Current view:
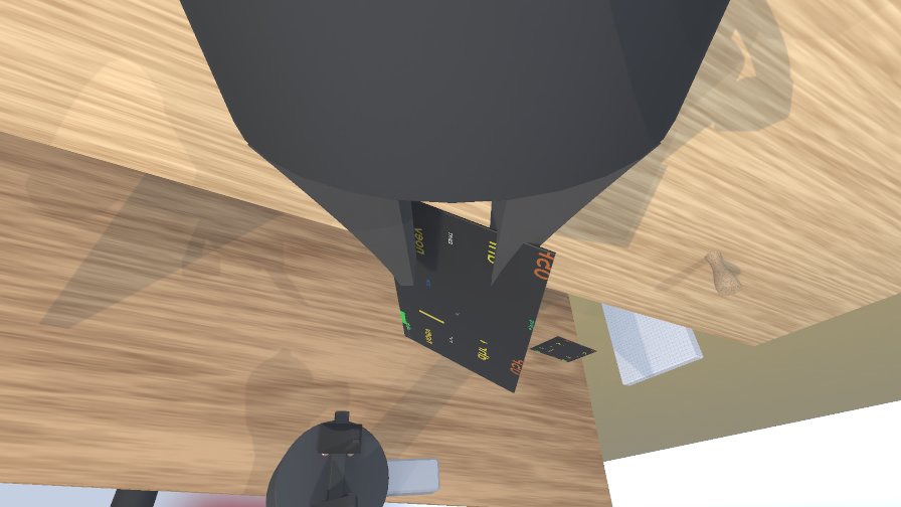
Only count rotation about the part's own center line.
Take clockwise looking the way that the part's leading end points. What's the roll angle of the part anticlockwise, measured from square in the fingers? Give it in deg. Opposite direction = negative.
-29
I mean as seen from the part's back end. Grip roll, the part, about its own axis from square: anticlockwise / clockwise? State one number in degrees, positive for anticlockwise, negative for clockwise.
-29
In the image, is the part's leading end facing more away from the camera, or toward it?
away
